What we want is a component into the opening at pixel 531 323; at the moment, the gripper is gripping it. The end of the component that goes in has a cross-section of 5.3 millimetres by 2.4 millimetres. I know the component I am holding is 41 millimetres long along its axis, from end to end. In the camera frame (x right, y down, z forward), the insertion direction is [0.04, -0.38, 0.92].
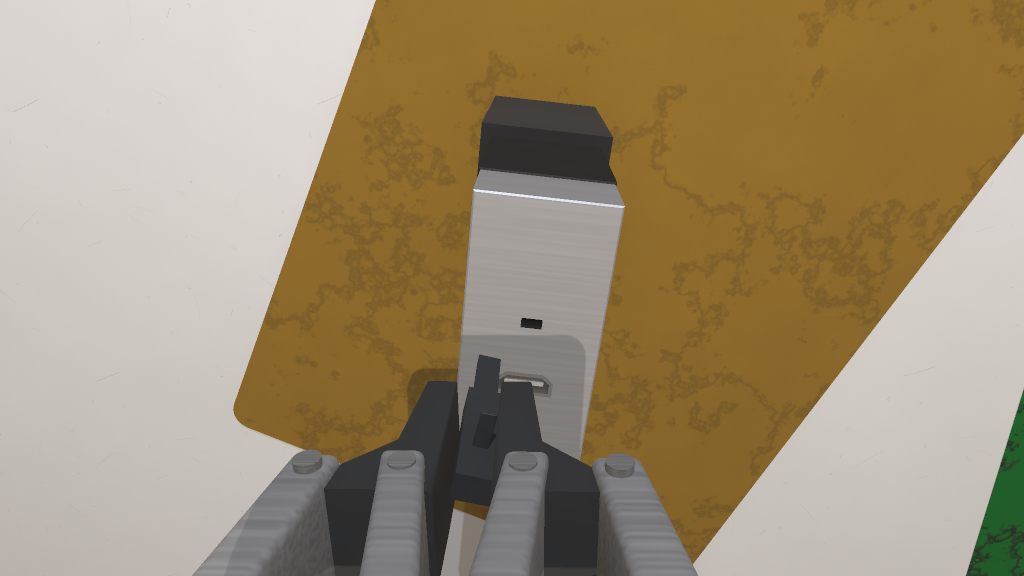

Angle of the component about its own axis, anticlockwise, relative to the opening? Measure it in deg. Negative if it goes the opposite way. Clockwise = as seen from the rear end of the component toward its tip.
-7
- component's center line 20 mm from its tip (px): (482, 415)
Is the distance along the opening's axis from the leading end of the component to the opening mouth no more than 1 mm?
no
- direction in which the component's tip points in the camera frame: [0.04, -0.48, 0.87]
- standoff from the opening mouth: 23.7 mm
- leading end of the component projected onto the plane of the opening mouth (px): (495, 318)
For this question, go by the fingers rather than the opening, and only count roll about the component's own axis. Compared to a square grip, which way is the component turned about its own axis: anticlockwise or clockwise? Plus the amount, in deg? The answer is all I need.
14 degrees clockwise
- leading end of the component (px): (489, 360)
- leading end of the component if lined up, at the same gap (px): (530, 366)
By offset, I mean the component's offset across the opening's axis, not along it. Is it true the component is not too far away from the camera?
Yes
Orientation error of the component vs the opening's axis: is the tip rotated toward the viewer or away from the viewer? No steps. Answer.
toward
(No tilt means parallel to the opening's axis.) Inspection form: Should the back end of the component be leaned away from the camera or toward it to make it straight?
The back end should be leaned 6° toward the camera.
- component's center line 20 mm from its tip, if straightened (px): (482, 406)
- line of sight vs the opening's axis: 26 degrees
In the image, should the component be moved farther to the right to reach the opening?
Yes
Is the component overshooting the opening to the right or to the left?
left
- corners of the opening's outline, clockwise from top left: (521, 317), (542, 320), (541, 329), (520, 327)
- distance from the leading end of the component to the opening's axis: 10.0 mm
